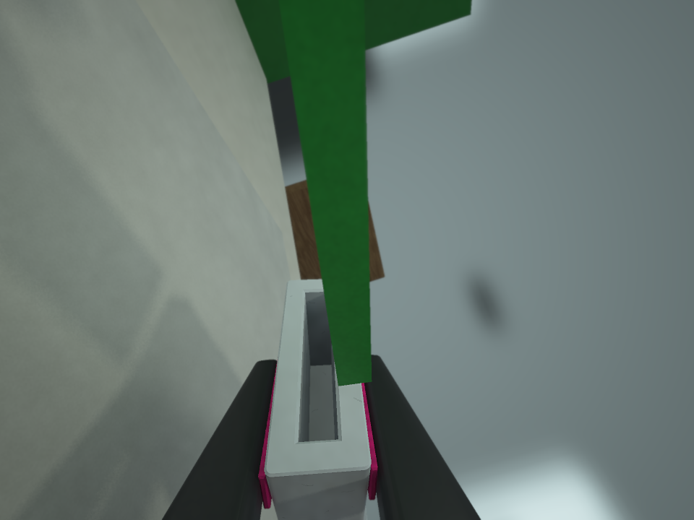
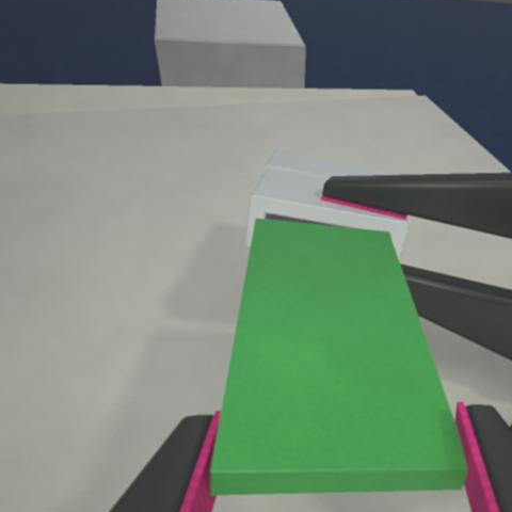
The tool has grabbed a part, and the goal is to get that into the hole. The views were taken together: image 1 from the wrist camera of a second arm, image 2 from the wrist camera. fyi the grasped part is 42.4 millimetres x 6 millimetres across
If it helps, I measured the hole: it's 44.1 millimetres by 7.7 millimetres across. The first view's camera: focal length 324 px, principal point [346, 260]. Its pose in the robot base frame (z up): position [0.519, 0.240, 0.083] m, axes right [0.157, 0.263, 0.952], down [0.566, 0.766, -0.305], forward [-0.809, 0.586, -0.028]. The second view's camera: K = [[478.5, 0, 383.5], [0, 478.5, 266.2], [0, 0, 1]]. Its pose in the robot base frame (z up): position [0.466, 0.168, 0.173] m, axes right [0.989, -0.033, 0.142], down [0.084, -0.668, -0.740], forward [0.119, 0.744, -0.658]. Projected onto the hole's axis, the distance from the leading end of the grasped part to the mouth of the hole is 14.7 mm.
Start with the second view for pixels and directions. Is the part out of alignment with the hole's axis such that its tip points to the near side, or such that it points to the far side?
near side
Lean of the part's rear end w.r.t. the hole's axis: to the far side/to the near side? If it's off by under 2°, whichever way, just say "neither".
far side
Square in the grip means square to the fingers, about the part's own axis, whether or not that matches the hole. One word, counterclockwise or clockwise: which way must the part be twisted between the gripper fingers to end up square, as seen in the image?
counterclockwise
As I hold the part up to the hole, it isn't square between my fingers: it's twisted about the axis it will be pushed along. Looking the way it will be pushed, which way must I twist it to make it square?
Counterclockwise
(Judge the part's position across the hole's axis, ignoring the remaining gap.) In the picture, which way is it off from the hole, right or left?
left
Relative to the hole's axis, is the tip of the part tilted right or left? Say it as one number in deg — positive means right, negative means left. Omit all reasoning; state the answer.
-5
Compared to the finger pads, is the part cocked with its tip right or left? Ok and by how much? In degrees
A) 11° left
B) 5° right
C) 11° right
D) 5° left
D
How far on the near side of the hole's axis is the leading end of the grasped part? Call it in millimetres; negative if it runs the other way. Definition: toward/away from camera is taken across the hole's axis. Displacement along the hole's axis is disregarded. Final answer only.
6.2
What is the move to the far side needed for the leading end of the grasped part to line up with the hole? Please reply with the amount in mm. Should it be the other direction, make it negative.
6.2
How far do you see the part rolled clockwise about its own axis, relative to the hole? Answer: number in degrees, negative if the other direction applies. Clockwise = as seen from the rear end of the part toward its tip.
-2
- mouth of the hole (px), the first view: [317, 347]
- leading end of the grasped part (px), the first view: [343, 297]
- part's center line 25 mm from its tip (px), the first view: [333, 200]
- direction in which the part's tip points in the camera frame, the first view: [0.06, 0.76, 0.65]
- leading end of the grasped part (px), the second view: [323, 233]
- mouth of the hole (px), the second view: [327, 234]
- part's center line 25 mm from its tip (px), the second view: [326, 274]
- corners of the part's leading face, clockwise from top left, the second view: [255, 217], [388, 231], [385, 247], [254, 234]
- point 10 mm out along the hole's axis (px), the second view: [326, 245]
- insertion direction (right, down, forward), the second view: [-0.07, -0.43, 0.90]
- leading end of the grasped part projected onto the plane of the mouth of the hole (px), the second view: [325, 217]
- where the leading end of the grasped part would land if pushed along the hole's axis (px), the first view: [342, 341]
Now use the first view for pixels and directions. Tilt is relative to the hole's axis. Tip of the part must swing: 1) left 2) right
1
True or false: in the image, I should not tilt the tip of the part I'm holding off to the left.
False
